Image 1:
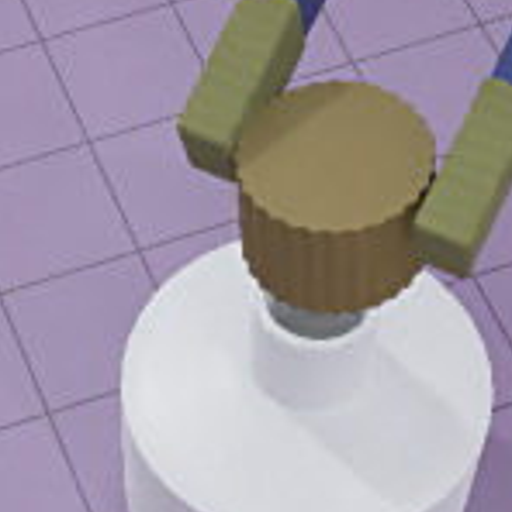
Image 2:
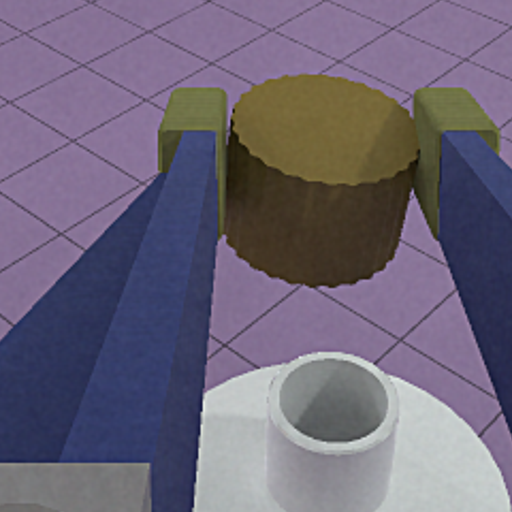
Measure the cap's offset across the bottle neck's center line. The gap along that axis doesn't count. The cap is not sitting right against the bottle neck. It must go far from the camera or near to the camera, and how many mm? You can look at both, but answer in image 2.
Near to the camera, by 7.8 mm.
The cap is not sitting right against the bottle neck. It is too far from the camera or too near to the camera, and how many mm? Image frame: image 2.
Too far from the camera, by 7.8 mm.
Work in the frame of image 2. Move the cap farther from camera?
No
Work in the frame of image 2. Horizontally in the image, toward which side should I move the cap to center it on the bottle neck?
The right.
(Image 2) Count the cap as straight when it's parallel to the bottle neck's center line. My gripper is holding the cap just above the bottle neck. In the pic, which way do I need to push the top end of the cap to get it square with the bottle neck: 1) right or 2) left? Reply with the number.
2
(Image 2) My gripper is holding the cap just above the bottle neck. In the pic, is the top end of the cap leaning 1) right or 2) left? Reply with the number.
1
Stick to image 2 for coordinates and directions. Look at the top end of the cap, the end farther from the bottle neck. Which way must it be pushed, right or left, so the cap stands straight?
Left
